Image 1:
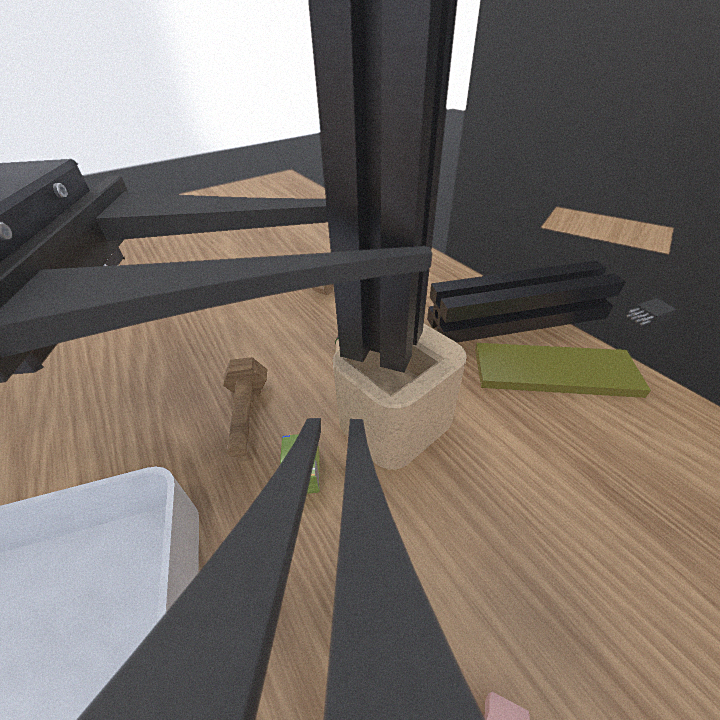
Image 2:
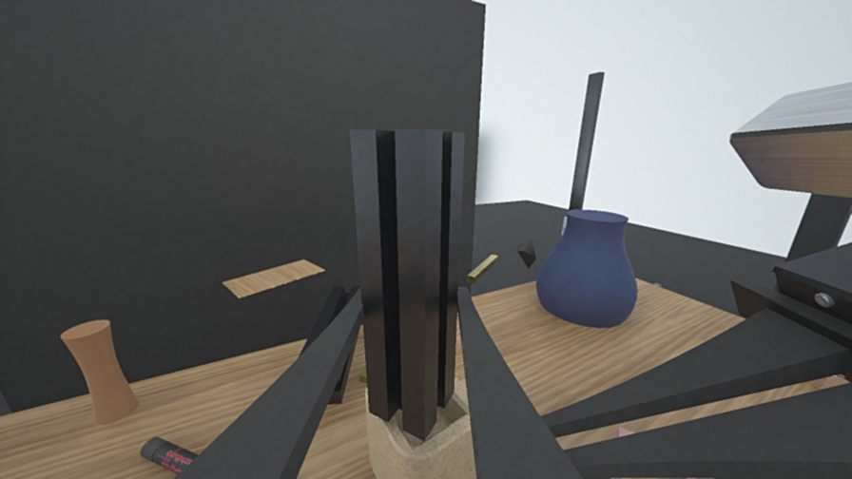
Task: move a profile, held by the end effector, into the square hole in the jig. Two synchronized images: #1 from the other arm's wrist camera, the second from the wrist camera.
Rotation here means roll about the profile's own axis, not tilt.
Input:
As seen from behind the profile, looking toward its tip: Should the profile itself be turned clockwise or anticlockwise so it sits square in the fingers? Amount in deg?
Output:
28 degrees anticlockwise
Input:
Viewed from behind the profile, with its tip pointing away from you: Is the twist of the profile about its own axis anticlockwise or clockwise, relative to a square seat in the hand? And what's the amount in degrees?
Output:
28 degrees clockwise
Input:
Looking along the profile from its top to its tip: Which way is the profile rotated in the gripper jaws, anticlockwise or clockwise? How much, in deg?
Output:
28 degrees clockwise
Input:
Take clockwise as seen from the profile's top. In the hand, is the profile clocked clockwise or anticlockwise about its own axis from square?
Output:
clockwise
